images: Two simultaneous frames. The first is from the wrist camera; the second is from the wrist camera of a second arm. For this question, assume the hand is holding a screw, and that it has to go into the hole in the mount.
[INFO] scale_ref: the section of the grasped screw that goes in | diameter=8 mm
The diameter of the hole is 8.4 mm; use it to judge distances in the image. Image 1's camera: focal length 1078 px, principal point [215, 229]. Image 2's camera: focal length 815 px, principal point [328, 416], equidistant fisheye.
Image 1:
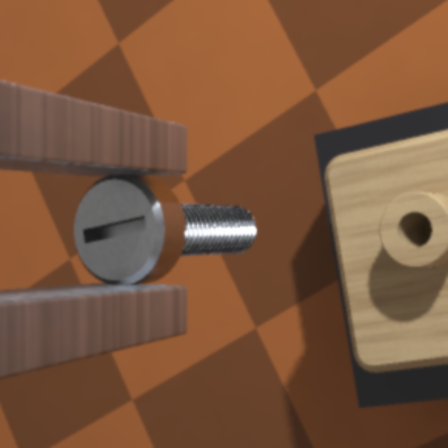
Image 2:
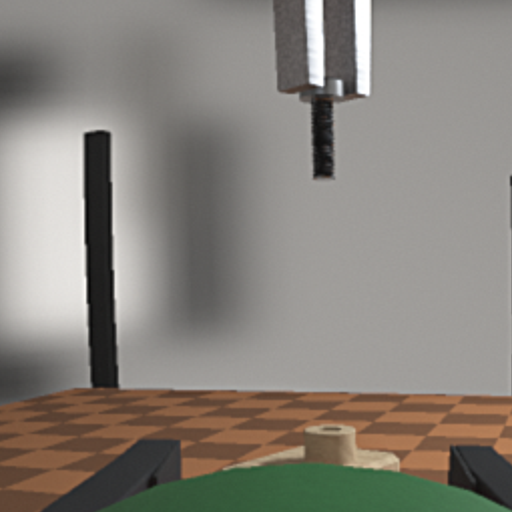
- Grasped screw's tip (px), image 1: [236, 229]
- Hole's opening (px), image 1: [414, 229]
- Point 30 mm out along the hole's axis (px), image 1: [364, 229]
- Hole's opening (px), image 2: [329, 429]
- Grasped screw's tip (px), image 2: [323, 179]
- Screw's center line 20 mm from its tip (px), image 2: [322, 121]
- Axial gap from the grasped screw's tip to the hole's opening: 84.0 mm
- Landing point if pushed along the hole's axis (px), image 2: [329, 429]
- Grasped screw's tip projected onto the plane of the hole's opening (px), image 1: [414, 229]

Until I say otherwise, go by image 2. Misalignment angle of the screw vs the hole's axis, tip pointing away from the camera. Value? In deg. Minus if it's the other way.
0

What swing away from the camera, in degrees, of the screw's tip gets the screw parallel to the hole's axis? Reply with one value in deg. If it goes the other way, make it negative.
0

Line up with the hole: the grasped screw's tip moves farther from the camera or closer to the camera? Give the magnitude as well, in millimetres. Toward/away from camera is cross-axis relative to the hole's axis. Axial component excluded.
0.0 mm

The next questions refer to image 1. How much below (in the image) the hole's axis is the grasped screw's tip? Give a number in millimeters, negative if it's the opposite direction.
0.0
